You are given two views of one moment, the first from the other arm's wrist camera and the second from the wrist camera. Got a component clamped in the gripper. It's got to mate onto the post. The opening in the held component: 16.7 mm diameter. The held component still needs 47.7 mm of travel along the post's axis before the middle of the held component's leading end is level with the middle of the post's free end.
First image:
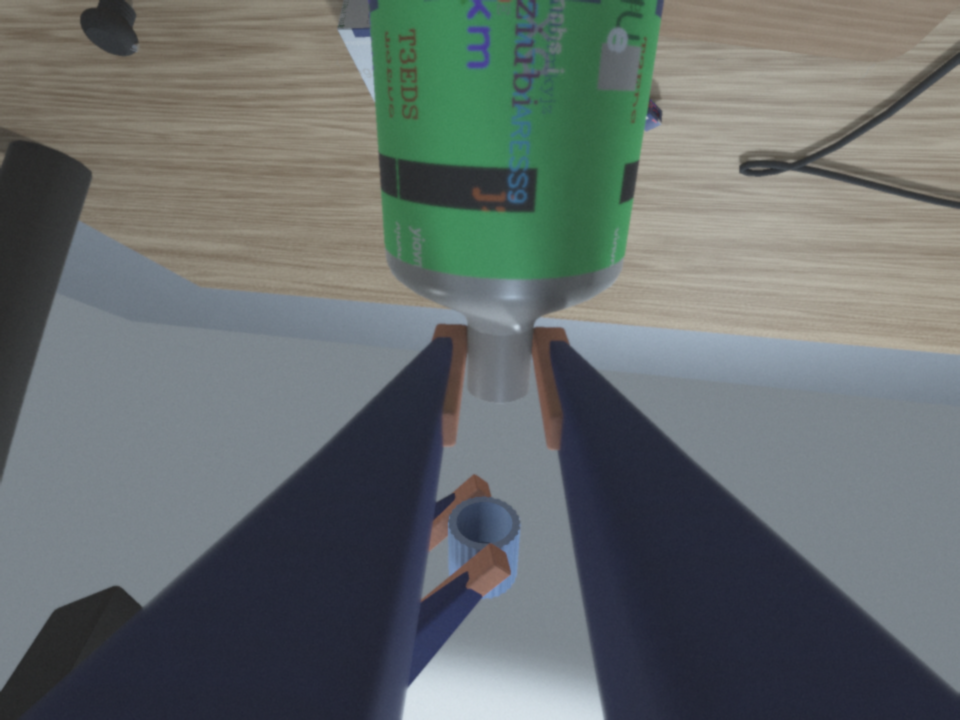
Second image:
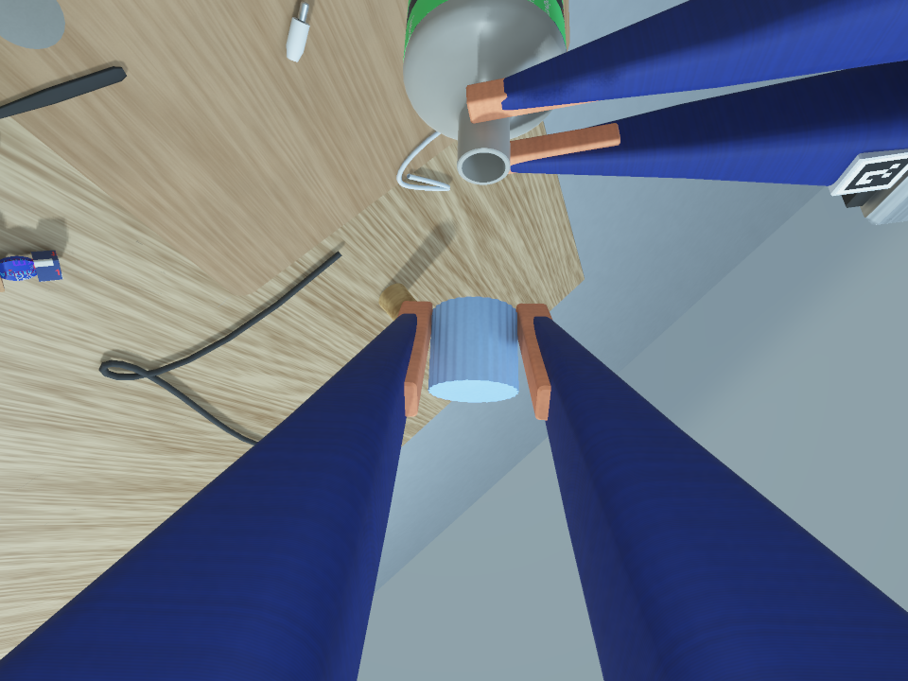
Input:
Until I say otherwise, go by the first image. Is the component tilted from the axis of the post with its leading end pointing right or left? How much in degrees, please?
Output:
0 degrees

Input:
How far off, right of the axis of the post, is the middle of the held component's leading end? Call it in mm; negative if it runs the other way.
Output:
-2

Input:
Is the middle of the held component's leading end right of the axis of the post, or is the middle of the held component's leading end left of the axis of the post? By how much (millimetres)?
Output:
Left, 2 mm

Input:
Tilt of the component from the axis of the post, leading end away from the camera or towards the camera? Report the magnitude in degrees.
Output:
0 degrees

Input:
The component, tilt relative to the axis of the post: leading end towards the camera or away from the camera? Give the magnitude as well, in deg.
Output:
0 degrees

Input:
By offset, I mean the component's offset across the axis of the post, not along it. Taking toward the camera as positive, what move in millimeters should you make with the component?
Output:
2 mm

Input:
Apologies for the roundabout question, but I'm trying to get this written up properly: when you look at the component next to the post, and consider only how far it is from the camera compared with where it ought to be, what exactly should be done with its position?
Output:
Move it closer to the camera
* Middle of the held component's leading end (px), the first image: (484,521)
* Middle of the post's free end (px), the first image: (498,387)
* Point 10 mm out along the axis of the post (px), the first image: (496,420)
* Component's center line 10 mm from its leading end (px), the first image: (483,545)
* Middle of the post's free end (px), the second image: (483,168)
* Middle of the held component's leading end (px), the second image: (474,314)
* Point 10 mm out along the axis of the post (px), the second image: (483,196)
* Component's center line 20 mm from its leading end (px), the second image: (473,391)
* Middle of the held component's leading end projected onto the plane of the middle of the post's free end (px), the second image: (476,163)
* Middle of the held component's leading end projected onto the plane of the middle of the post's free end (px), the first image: (488,383)
